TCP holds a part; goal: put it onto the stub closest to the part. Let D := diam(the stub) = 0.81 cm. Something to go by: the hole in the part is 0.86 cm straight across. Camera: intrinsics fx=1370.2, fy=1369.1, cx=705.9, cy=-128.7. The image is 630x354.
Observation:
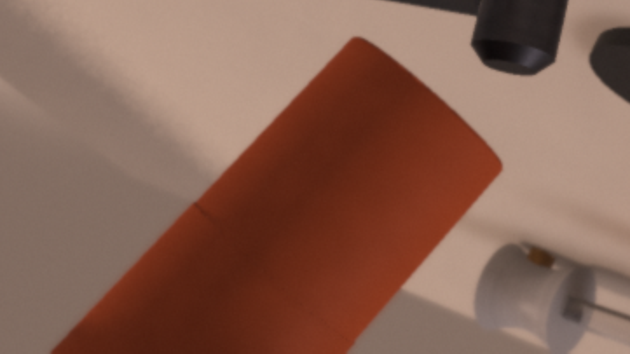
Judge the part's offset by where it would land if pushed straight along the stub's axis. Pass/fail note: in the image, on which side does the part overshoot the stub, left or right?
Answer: Left
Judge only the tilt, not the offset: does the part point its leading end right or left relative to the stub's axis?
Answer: Right
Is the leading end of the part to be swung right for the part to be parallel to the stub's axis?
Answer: No
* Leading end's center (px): [429, 102]
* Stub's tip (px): [509, 67]
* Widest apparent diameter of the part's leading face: 200 px
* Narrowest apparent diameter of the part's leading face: 20 px
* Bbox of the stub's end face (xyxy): [482, 59, 536, 75]
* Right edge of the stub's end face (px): [536, 73]
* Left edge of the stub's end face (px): [482, 62]
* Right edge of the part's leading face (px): [504, 167]
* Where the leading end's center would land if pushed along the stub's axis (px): [442, 51]
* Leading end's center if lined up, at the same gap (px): [498, 118]
